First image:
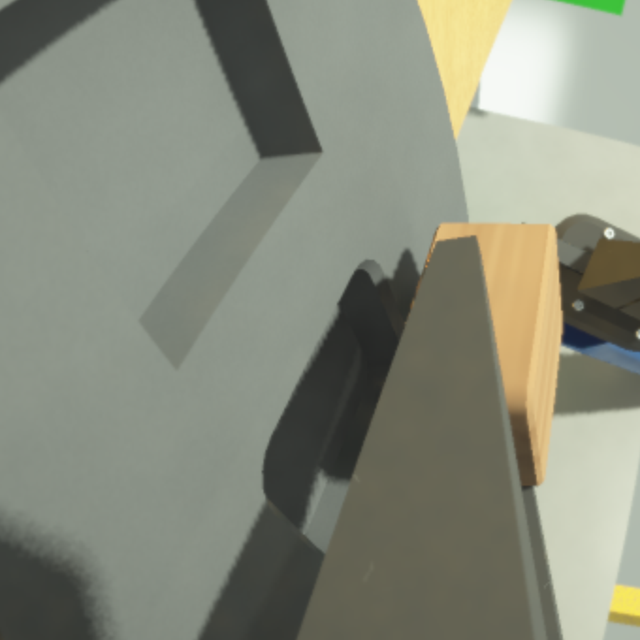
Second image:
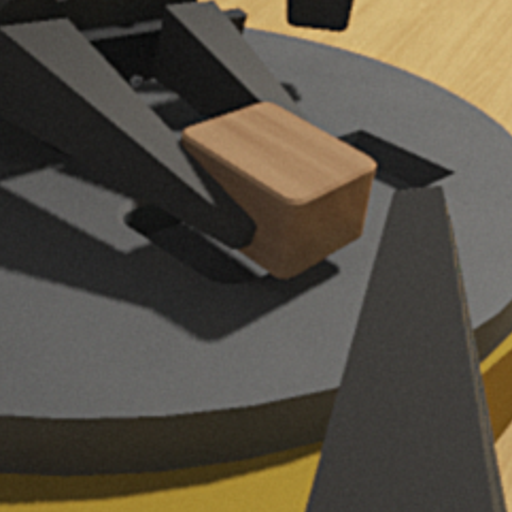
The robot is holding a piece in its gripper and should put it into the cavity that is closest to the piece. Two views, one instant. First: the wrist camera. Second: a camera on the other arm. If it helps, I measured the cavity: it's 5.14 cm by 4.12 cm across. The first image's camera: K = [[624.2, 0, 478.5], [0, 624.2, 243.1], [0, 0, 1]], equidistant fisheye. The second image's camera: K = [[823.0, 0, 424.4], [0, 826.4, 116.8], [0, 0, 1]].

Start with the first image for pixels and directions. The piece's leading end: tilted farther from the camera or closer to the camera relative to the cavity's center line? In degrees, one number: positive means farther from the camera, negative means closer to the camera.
-4.8

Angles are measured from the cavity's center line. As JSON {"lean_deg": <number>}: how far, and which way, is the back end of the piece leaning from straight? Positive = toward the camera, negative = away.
{"lean_deg": -4.8}

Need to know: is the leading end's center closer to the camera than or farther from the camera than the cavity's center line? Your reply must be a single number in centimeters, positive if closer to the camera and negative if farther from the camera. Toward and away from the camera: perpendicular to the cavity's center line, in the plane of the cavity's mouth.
-1.1

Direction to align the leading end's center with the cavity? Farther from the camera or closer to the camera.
closer

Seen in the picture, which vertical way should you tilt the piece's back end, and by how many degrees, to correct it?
Down, 1.9°

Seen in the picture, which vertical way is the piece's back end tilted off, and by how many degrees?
Up, 1.9°

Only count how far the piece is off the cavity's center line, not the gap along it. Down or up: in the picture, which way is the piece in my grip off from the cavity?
up

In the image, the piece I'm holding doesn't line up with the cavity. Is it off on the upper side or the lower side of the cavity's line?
upper
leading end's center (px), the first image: (431, 349)
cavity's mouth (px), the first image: (357, 418)
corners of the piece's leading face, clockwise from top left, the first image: (438, 221), (462, 321), (425, 476), (384, 390)
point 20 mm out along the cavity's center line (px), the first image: (452, 432)
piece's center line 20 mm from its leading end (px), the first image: (526, 354)
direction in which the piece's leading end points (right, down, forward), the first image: [-0.98, -0.01, 0.22]
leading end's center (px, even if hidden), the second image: (270, 221)
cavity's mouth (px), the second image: (223, 224)
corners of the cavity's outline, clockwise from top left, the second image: (112, 210), (219, 174), (331, 236), (228, 286)
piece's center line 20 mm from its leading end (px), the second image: (278, 161)
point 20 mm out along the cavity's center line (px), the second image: (228, 164)
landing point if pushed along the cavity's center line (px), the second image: (267, 250)
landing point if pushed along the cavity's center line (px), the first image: (388, 345)
